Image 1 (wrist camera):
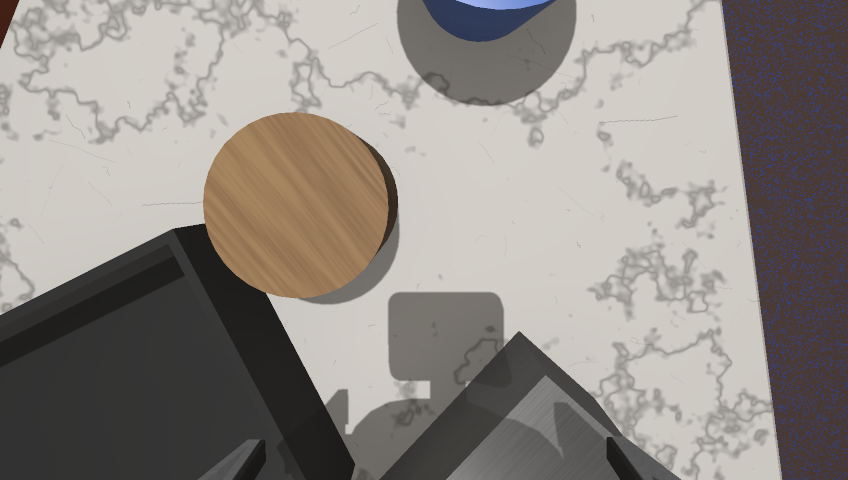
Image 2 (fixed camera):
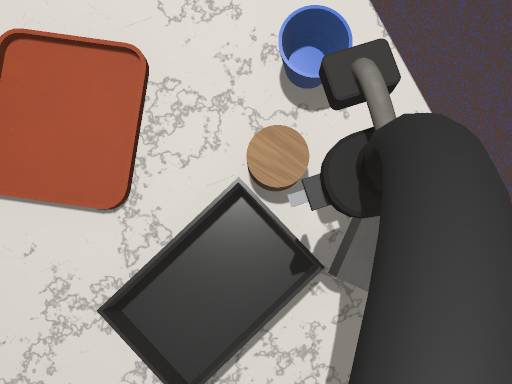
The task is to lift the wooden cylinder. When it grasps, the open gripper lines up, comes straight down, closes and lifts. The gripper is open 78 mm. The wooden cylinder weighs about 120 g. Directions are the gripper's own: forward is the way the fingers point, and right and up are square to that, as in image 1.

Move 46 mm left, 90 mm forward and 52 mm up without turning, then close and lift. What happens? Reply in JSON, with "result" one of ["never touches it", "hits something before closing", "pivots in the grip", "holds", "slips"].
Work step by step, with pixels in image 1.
Open fingertips: (208, 209) and (413, 206)
Their height above the table: 41 mm
Way in: clear.
The fingers overlap it by 17 mm from their tips.
Width at the pads: 64 mm
Once gripped, the pads press on it head-on.
Weight: about 120 g
Center of mass: (312, 203), 1 mm horizontally from the middle of where it's gripped
The pads can hold that.
Answer: {"result": "holds"}

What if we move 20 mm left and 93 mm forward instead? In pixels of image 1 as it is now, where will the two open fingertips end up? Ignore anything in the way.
(284, 341) and (483, 339)

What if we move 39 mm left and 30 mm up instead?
(87, 324) and (432, 320)

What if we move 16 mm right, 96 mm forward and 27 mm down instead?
(378, 405) and (573, 403)
